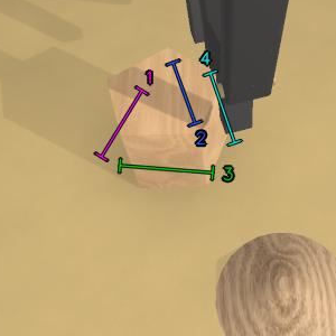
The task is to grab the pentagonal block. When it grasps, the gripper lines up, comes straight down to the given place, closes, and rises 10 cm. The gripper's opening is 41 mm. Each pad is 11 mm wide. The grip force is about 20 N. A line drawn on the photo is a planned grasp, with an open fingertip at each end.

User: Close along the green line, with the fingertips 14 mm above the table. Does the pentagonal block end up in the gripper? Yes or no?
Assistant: Yes
